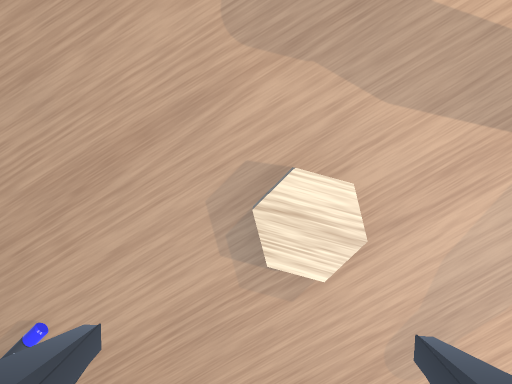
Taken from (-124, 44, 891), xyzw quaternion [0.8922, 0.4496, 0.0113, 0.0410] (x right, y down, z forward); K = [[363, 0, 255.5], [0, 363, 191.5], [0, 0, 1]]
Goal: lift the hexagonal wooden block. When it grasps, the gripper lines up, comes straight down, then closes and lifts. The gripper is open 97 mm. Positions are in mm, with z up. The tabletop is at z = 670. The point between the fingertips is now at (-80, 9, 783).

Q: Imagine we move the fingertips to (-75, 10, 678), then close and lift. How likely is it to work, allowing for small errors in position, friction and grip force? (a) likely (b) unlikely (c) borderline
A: b

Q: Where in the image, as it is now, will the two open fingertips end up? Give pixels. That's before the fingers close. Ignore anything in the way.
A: (185, 258) and (347, 263)

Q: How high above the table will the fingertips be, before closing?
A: 8 mm

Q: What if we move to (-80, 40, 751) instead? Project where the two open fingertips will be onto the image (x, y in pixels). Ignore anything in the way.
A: (197, 253) and (445, 261)

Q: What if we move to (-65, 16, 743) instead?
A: (176, 309) and (406, 317)

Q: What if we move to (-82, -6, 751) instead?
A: (104, 316) and (346, 324)
